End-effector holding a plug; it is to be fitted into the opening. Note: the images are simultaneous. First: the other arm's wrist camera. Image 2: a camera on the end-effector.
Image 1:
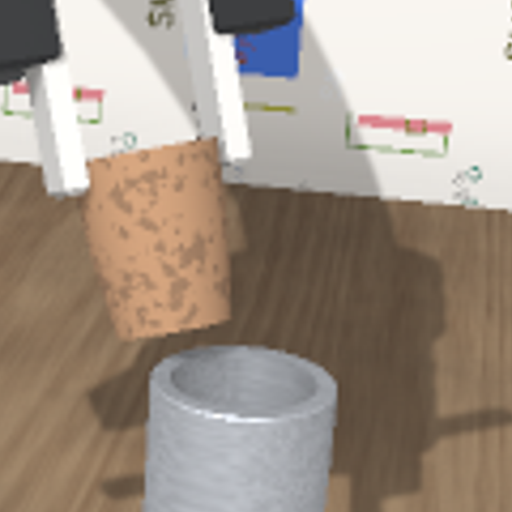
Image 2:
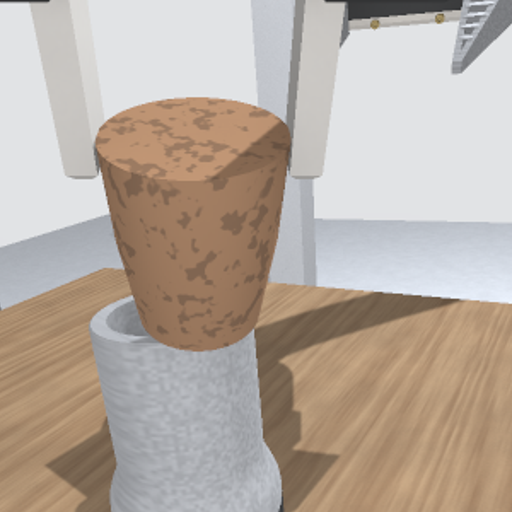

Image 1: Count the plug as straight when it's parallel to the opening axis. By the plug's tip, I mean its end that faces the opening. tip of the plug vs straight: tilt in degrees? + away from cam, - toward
-16.0°
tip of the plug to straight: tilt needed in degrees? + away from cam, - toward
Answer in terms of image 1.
+16.0°
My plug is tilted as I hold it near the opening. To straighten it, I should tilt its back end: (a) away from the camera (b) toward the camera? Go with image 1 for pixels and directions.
b
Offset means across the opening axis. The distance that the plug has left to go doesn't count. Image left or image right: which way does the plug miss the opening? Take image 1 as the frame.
Image left
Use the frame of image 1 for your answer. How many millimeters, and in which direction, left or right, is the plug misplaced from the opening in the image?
12.0 mm, left
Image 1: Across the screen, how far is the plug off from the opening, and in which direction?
12.0 mm to the left
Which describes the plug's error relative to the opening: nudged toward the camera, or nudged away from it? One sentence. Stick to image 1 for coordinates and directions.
It's nudged away from the camera.
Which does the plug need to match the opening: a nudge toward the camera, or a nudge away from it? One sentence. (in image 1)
It needs a nudge toward the camera.
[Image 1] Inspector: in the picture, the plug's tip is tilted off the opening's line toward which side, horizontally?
Right
